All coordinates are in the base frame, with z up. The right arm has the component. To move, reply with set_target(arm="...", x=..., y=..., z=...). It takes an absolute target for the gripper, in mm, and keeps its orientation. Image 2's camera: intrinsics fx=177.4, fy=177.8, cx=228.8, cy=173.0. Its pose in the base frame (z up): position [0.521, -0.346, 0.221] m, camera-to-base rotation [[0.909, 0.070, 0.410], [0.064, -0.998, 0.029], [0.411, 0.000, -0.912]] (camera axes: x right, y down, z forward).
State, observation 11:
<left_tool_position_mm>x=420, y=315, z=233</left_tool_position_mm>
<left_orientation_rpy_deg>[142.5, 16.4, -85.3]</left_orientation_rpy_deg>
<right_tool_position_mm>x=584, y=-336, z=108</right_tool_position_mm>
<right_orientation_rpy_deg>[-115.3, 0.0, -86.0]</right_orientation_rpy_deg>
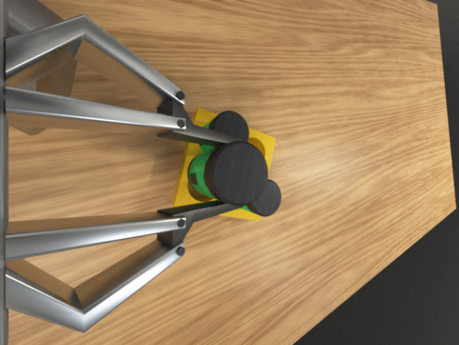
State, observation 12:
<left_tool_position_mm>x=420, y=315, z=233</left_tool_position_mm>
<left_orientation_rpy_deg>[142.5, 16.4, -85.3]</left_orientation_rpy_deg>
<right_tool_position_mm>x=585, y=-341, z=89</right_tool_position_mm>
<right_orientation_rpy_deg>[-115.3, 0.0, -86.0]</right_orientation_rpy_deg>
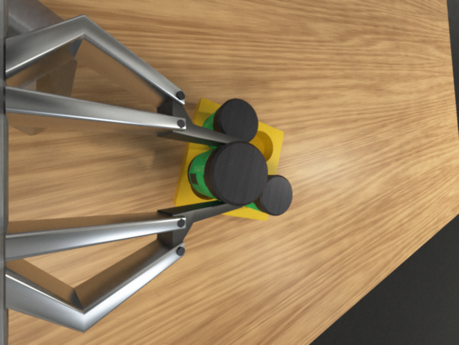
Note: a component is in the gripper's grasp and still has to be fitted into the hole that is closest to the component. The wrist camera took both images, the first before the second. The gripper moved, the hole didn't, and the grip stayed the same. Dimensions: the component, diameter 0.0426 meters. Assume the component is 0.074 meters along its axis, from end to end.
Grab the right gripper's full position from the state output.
x=585, y=-341, z=89
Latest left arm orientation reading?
[142.5, 16.4, -85.3]
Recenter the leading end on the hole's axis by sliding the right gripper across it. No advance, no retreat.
set_target(arm="right", x=594, y=-349, z=89)
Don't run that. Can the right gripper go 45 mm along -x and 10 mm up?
set_target(arm="right", x=540, y=-341, z=99)
